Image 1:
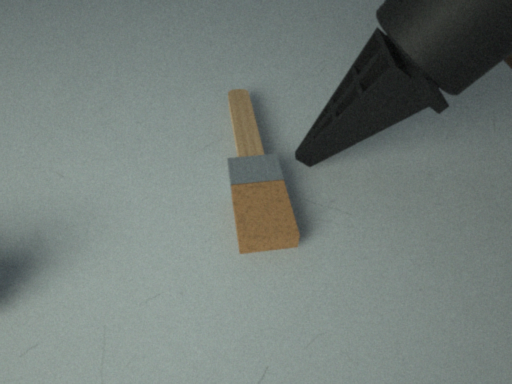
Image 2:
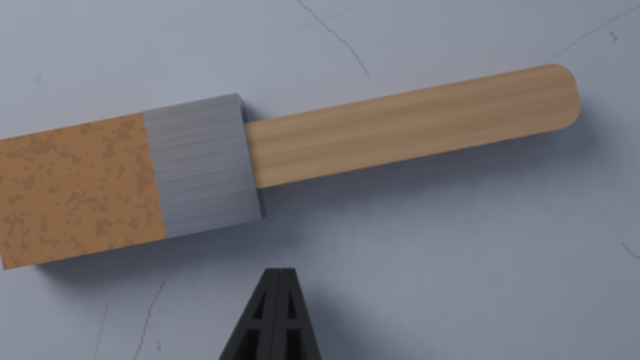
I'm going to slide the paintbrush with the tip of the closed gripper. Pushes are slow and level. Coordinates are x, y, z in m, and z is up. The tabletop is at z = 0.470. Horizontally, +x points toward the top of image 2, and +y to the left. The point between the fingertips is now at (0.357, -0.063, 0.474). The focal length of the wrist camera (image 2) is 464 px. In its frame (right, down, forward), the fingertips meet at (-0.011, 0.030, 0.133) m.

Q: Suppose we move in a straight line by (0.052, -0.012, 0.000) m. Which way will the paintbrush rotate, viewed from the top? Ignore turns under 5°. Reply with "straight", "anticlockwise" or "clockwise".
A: anticlockwise
